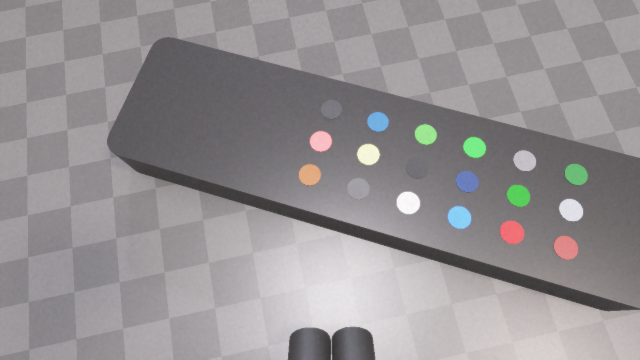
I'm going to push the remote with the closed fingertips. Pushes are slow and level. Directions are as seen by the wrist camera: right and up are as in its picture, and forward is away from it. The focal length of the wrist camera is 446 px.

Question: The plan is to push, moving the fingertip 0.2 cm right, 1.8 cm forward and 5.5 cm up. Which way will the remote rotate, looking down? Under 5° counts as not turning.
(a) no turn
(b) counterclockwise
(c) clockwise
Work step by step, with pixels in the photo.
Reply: The push goes from (330, 335) to (335, 161).
In the photo, it goes mostly up.
The center of mass is at (377, 167).
The push's line passes left of the center of mass.
Pushing up, left of the center of mass, turns it clockwise.
Answer: c

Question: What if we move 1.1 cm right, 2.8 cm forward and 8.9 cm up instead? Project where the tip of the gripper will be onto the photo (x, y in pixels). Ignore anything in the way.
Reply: (359, 72)
